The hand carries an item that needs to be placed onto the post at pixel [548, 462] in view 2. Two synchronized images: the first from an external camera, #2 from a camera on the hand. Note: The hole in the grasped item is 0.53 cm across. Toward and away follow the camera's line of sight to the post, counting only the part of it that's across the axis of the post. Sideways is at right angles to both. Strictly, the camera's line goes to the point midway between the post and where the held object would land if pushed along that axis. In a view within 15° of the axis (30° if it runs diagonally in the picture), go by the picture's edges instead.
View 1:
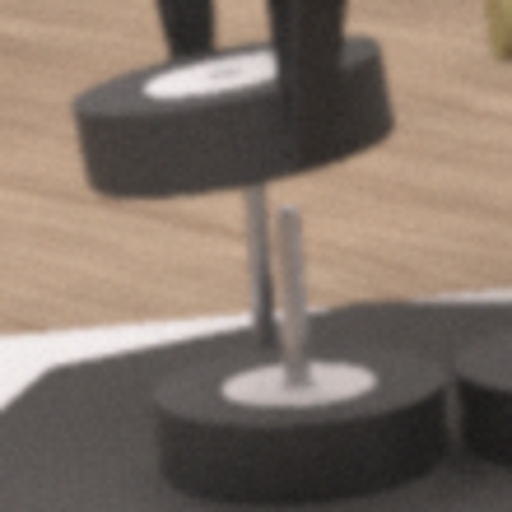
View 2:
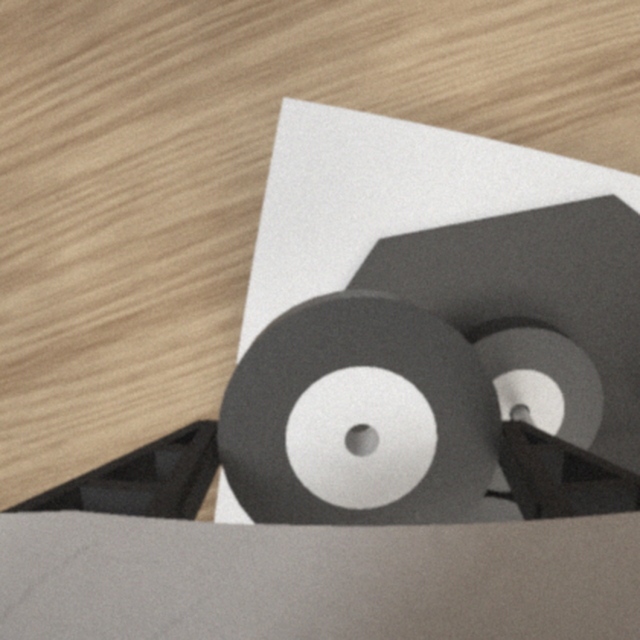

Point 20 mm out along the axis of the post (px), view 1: (278, 74)
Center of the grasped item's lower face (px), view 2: (357, 417)
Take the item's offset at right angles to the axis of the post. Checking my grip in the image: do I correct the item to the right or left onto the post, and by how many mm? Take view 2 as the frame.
Right, 30.4 mm
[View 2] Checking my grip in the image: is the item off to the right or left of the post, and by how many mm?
Left, 30.4 mm
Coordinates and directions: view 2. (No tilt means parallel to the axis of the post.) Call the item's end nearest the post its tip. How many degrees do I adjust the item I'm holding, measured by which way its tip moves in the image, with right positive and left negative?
5°
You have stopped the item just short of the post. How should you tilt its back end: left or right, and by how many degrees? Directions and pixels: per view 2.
Left, 5°
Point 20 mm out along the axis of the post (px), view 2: (576, 511)
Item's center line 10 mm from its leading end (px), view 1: (228, 87)
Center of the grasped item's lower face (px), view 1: (242, 158)
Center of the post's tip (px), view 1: (287, 207)
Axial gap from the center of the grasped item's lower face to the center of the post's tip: 17.1 mm
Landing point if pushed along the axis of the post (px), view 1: (251, 280)
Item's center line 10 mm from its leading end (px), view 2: (361, 436)
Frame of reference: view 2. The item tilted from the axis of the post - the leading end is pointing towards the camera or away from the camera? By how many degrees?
5° away
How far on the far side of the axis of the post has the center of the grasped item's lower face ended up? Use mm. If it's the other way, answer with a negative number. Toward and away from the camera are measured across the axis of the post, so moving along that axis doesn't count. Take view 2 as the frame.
-30.3
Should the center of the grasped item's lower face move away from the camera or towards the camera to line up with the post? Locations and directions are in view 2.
Away
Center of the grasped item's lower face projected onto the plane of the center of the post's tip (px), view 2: (357, 383)
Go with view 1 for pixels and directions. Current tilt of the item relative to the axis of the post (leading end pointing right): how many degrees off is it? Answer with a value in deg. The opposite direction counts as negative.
7
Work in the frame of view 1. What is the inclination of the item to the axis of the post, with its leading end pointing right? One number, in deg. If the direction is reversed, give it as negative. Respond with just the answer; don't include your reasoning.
7
